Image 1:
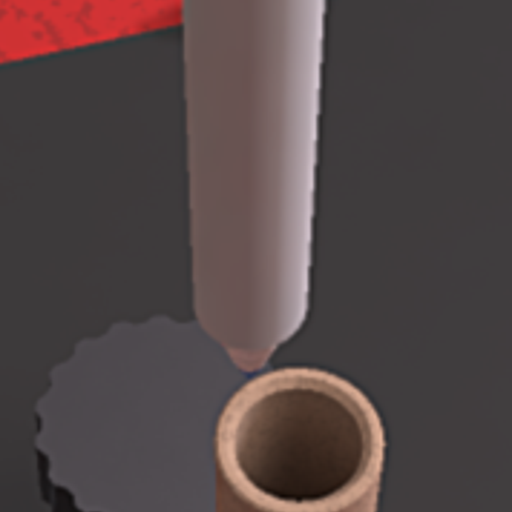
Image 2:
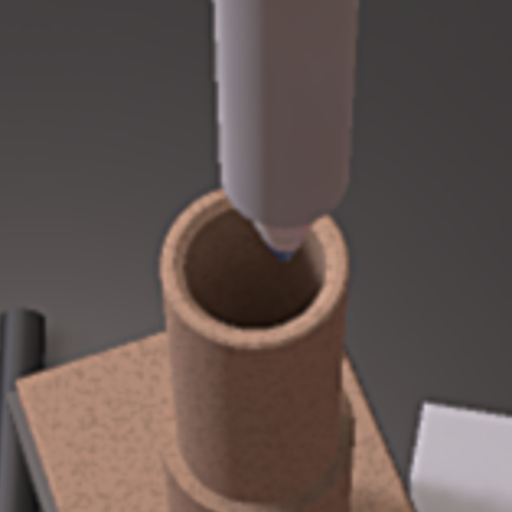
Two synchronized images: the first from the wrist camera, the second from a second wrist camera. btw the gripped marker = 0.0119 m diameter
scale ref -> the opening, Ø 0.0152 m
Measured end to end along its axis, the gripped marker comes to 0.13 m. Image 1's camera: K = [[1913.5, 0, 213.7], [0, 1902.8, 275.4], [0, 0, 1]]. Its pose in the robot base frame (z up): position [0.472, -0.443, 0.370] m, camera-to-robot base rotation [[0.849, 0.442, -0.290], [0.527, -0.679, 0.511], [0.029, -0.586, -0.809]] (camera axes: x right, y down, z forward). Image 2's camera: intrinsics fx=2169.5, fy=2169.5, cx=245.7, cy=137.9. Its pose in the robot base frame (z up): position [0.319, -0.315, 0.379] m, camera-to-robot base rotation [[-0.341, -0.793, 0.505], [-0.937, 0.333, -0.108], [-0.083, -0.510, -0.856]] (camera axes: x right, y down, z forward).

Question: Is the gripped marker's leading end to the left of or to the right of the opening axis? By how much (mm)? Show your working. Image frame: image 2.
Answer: Leading end at (284, 255), opening at (255, 262)
Gap along the axis ≈ 11.4 mm
Pushed straight in, it lands at (284, 309)
Its miss has a component of 28.8 px to the right
Scale that way ≈ 9.55 px/mm
Offset = 28.8 / 9.55 = 3.0 mm
=> 3.0 mm right
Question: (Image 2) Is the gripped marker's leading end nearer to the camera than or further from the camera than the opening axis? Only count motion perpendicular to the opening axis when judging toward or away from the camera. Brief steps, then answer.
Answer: Image 2: leading end at (284, 255), opening at (255, 262)
Image 1: leading end at (249, 374), opening at (298, 440)
Let g be the gap along the axis, d the offset away from image 2's camera, and s the offset to the right in image 2
s ≈ 3.0 mm
In image 2 it looks 0.6 mm out along the axis: 0.48 g + 0.87 d - 0.01 s = 0.6
In image 1 it looks 7.1 mm out along the axis: 0.46 g - 0.66 d - 0.6 s = 7.1
Solving: g = 11.4 mm, d = -5.6 mm
=> Nearer
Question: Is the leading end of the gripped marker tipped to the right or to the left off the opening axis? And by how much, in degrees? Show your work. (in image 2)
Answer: Leading end at (284, 255)
30 mm back along its center line: (285, 89)
If it were straight, that would be at (285, 89)
The difference has a component of 0.0 px to the right
At about 11.38 px/mm, that's 0.0 / 11.38 = 0.0 mm
Its back end leans asin(0.0 / 30) = 0° that way
=> 0°
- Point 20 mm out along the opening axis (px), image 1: (303, 356)
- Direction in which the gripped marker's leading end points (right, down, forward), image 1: [0.01, 0.53, 0.85]
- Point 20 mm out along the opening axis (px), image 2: (253, 163)
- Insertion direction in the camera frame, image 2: [0.01, 0.53, 0.85]
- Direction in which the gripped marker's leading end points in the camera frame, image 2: [0.01, 0.53, 0.85]
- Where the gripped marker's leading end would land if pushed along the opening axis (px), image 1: (249, 421)
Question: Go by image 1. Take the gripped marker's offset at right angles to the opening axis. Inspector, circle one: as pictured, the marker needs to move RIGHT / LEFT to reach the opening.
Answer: Right
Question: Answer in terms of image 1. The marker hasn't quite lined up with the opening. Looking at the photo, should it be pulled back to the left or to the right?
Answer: It should be pulled back to the right.
